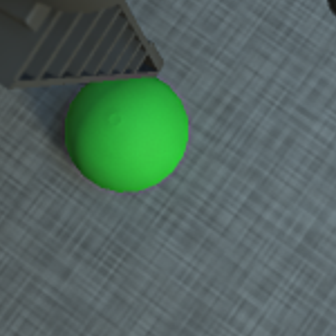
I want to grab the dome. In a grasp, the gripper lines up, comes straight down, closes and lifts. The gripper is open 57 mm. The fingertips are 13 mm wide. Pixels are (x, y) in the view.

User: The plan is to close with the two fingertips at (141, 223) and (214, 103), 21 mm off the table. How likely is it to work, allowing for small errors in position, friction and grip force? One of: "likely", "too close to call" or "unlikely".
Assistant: unlikely
